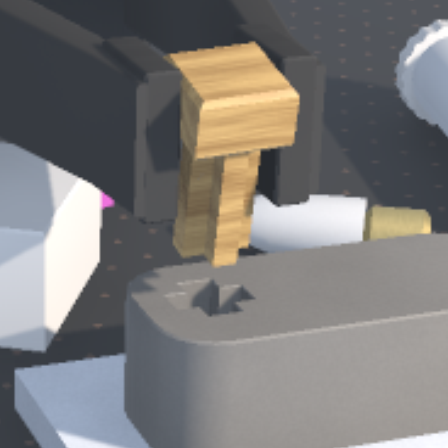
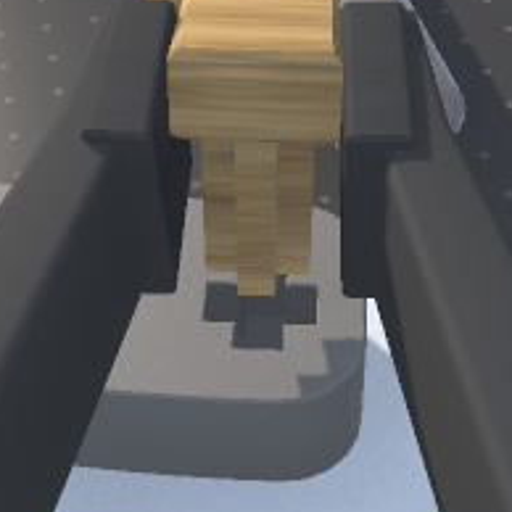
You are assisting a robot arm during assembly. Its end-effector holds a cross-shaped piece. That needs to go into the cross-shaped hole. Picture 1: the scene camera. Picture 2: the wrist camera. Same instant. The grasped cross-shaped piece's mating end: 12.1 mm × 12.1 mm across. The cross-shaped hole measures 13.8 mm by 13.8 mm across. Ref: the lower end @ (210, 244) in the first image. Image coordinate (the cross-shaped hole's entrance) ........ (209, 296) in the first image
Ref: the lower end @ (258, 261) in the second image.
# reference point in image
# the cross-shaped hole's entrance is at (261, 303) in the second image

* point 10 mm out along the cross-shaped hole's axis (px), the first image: (211, 243)
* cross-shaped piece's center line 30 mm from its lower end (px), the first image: (227, 91)
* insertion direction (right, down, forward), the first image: [0.00, 0.91, 0.42]
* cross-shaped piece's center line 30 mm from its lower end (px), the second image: (259, 45)
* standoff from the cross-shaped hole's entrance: 9.5 mm
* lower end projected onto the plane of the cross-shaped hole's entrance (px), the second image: (261, 305)
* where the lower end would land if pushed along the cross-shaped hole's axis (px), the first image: (208, 296)
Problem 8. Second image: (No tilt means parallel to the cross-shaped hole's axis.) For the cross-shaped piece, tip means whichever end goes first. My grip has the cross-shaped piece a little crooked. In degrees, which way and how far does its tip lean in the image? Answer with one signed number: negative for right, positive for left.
2.9°
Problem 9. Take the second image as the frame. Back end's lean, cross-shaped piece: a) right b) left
a
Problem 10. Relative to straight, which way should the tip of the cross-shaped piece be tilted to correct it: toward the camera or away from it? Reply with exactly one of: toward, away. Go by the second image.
away
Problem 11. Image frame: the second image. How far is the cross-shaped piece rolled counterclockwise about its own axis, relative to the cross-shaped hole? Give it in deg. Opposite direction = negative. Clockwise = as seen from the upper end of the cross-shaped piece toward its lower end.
+1.1
